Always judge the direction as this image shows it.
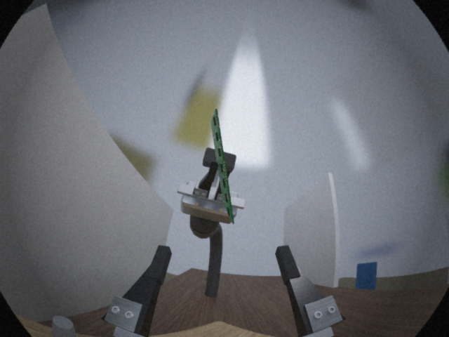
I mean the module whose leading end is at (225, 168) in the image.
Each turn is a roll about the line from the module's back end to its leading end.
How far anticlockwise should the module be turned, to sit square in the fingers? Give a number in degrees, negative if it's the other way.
-24
